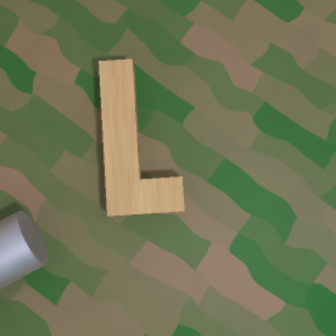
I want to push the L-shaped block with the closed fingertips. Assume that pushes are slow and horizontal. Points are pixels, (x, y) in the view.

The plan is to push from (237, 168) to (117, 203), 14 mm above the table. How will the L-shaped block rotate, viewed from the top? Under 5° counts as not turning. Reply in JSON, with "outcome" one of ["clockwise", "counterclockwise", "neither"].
{"outcome": "clockwise"}
